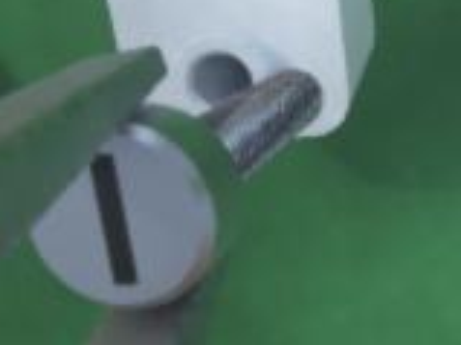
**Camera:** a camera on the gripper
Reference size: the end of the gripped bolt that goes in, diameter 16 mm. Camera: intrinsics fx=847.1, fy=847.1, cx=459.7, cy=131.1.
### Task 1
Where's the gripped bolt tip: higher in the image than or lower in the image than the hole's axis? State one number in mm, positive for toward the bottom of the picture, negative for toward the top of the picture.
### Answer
-1

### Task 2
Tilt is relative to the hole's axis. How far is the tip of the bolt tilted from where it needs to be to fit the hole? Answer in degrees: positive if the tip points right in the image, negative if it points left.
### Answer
+4°

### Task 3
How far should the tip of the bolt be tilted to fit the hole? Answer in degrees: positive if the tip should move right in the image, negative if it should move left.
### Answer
-4°

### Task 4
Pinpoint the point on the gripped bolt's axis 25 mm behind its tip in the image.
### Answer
(264, 117)

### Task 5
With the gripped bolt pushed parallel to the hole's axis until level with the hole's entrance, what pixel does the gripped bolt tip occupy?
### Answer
(304, 81)

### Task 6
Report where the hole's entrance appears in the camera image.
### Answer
(221, 83)

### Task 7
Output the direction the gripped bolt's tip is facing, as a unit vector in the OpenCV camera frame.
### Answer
[0.09, -0.23, 0.97]

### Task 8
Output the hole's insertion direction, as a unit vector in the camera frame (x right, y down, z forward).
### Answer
[0.03, -0.39, 0.92]

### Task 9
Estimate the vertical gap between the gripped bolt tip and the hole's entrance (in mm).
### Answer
12

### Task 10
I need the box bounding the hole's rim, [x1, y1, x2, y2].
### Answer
[191, 55, 251, 112]

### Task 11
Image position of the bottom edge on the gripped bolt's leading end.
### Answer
(296, 124)

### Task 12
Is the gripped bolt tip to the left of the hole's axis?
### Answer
no

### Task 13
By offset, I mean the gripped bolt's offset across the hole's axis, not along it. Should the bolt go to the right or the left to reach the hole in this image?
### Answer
The left

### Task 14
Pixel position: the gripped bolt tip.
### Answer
(295, 97)

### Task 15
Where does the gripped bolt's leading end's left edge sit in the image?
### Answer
(268, 96)

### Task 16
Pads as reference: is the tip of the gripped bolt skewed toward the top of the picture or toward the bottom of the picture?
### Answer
down

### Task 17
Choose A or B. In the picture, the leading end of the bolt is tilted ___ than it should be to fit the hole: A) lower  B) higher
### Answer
A

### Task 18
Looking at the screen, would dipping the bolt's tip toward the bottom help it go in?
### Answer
No

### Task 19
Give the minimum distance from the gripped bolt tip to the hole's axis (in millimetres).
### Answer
23
